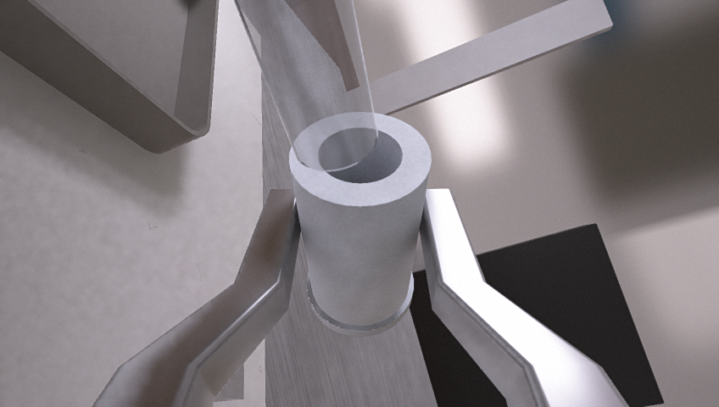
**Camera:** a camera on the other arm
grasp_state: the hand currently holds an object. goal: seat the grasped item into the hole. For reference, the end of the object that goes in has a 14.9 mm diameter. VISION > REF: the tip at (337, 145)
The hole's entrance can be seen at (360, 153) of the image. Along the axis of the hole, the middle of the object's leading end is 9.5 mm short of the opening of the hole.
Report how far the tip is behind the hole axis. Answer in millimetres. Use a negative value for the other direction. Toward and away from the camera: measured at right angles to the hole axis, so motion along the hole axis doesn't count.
-9

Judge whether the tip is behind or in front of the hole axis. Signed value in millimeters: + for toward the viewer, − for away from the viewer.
9

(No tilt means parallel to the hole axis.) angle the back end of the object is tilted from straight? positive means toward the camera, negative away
-2°

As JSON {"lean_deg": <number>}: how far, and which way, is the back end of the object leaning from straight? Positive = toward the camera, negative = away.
{"lean_deg": -2}

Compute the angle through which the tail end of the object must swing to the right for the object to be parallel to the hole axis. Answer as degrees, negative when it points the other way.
11

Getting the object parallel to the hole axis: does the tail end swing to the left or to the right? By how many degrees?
11 deg right

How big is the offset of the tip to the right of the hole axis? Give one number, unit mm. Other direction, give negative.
-4

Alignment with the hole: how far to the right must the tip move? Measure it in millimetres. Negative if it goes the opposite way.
4

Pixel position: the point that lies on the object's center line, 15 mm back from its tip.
(314, 66)

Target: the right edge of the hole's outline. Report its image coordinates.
(402, 152)

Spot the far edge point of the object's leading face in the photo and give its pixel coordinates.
(337, 123)

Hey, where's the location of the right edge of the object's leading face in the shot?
(374, 139)

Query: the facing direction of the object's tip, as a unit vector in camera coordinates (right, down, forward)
[0.19, 0.66, 0.73]

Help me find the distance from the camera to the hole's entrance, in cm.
8.4 cm

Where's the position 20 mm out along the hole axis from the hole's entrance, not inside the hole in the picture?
(360, 63)

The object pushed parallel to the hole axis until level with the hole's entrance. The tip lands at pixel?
(339, 184)

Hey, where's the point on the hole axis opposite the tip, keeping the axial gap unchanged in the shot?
(360, 115)

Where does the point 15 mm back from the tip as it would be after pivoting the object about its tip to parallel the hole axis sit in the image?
(332, 65)
